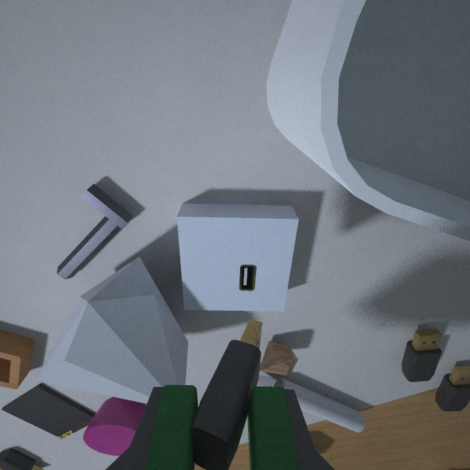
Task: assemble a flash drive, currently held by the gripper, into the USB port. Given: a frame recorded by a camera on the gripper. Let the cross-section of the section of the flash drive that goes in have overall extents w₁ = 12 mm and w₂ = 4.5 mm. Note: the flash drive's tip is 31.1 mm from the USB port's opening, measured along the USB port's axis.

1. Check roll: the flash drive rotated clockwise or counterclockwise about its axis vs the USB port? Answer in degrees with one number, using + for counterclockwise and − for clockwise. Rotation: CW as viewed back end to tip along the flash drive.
0
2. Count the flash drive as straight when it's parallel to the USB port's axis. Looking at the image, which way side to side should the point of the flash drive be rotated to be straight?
Left
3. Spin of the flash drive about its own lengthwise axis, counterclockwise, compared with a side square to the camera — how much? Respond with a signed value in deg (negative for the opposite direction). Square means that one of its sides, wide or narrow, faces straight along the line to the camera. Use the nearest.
12
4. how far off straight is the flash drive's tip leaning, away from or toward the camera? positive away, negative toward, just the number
+9°
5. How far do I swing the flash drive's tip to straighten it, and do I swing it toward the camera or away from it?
9°, toward the camera
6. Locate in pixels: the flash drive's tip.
[254, 333]
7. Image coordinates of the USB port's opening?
[247, 278]
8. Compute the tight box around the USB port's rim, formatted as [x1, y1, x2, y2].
[241, 266, 254, 289]
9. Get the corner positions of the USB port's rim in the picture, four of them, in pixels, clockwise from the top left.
[242, 266], [254, 266], [252, 289], [241, 289]
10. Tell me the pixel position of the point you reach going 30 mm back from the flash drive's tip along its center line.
[222, 417]
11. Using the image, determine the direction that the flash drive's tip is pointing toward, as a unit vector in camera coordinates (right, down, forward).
[0.35, -0.34, 0.87]
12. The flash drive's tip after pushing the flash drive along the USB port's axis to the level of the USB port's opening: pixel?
[248, 277]
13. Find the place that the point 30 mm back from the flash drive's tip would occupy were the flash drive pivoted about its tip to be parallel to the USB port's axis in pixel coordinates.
[265, 434]
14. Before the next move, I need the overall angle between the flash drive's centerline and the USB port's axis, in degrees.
21°
